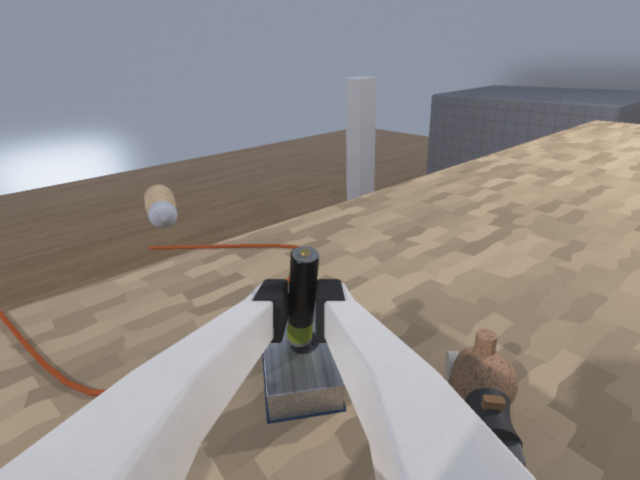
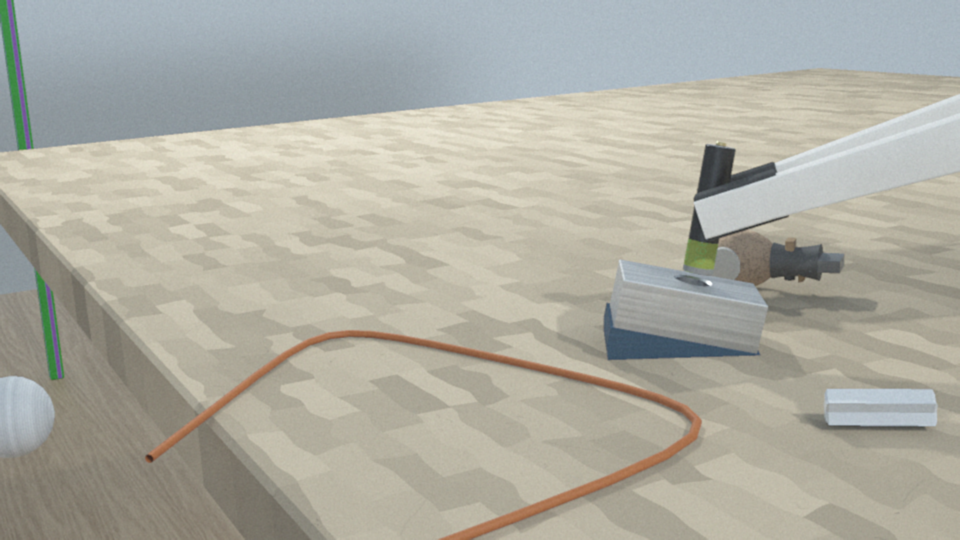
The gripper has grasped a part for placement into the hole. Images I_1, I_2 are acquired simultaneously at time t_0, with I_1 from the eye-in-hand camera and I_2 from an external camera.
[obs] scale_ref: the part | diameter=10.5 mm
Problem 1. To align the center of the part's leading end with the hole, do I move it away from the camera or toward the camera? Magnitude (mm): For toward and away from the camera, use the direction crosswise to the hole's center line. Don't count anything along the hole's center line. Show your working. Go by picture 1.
Picture 1: tip at (299, 337), hole at (303, 341)
Picture 2: tip at (697, 272), hole at (692, 280)
Let g be the gap along the axis, d the offset away from picture 1's camera, and s the offset to the right in picture 1
s ≈ -1.9 mm
In picture 1 it looks 1.5 mm out along the axis: 0.63 g + 0.78 d + 0.01 s = 1.5
In picture 2 it looks 2.9 mm out along the axis: 0.98 g - 0.01 d + 0.22 s = 2.9
Solving: g = 3.4 mm, d = -0.8 mm
Answer: 0.8 mm away

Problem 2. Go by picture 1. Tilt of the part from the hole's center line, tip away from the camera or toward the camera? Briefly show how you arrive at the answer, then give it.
If it were straight, the part would be seen about 40° from end-on
It's seen about 42° from end-on
Its rear end leans 42 - 40 = 2° away from the camera, so its tip points toward the camera
Answer: toward

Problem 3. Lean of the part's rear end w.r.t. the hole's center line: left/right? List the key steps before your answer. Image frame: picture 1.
Tip at (299, 337)
30 mm back along its center line: (303, 283)
If it were straight, that would be at (296, 285)
The difference has a component of 6.3 px right
At about 2.66 px/mm, that's 6.3 / 2.66 = 2.4 mm
Its rear end leans asin(2.4 / 30) = 5° that way, so its tip points left
Answer: right

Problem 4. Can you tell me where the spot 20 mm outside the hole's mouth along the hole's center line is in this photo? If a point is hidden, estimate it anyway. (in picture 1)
(302, 308)

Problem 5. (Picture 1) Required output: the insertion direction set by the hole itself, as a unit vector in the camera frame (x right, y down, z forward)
[0.00, 0.80, 0.60]

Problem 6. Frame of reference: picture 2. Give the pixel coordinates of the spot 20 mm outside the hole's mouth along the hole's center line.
(705, 224)

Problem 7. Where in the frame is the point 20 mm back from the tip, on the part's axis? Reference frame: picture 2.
(708, 215)

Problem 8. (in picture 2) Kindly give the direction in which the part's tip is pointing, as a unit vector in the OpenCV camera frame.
[-0.15, 0.98, 0.16]

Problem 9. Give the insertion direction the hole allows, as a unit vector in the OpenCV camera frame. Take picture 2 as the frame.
[-0.17, 0.95, 0.24]

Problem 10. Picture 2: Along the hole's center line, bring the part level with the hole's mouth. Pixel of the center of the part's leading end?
(695, 282)

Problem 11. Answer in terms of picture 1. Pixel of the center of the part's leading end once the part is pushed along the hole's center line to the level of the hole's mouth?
(299, 343)

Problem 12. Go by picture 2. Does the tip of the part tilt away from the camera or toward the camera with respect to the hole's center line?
toward

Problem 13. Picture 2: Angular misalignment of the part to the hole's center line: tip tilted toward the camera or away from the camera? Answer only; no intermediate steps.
toward
